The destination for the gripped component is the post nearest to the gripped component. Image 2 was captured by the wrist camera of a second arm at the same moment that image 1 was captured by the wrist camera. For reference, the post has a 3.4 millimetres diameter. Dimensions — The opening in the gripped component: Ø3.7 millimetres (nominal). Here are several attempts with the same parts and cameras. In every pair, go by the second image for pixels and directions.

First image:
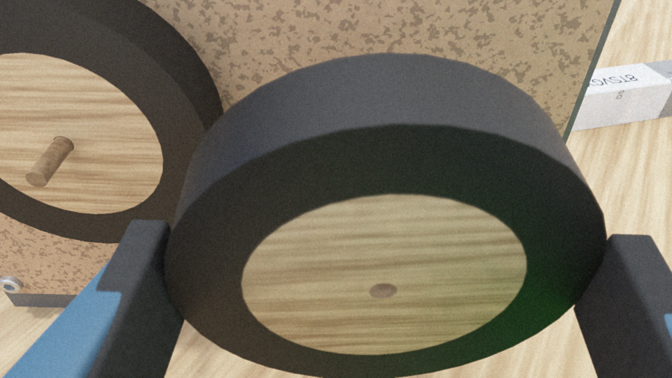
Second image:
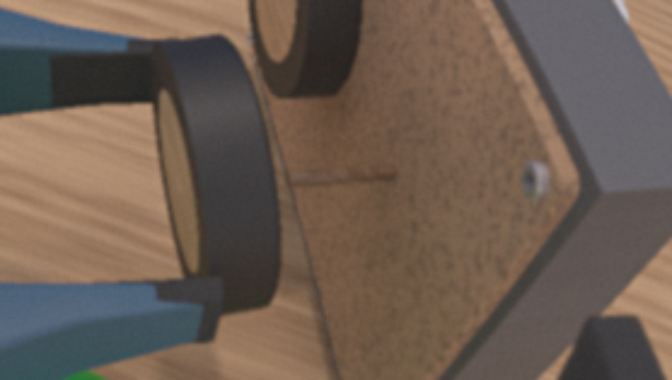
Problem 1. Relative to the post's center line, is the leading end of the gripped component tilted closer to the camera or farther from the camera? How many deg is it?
closer, 1.5°
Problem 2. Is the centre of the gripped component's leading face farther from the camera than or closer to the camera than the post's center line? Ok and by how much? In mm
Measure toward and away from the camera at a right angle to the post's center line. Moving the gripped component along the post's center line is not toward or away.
closer, 2 mm
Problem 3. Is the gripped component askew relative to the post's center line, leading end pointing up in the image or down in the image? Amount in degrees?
up, 5.4°
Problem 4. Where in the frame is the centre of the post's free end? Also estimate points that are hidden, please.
(287, 179)

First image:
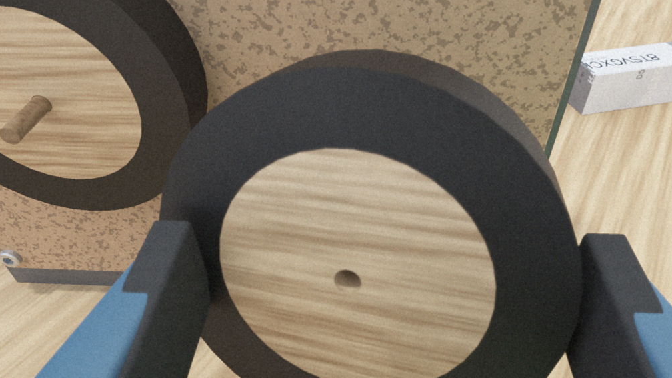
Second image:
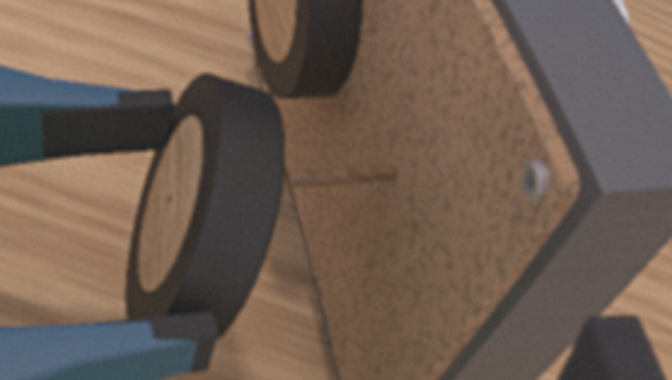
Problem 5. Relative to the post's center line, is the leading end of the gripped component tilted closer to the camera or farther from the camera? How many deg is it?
farther, 7.1°
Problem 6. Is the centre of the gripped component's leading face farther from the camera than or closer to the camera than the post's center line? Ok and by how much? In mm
farther, 5 mm
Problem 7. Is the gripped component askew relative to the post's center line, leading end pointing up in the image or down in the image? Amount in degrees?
down, 18.6°
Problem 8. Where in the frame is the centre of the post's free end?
(287, 179)
